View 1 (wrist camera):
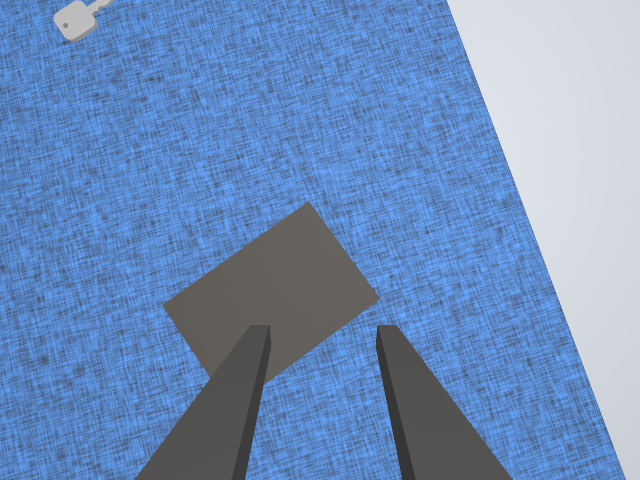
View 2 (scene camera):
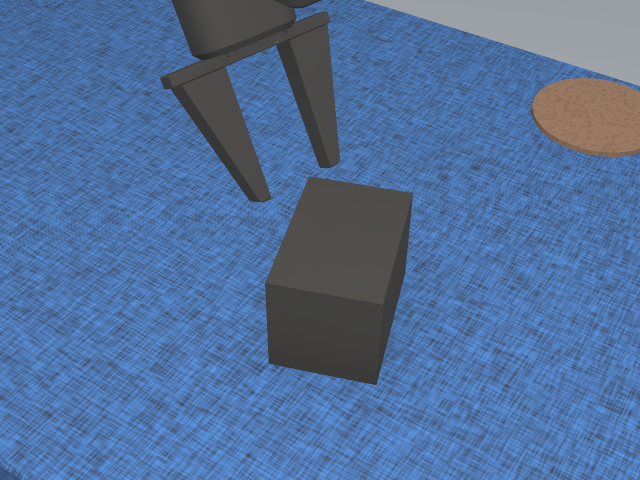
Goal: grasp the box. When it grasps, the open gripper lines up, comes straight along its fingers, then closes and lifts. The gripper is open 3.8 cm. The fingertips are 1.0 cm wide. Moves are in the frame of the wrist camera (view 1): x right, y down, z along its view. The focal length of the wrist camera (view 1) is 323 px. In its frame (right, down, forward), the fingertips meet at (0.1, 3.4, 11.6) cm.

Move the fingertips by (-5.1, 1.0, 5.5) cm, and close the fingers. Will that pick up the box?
No

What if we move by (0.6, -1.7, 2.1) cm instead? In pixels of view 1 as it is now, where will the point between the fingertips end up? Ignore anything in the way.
(335, 280)

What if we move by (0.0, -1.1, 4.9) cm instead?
(322, 284)
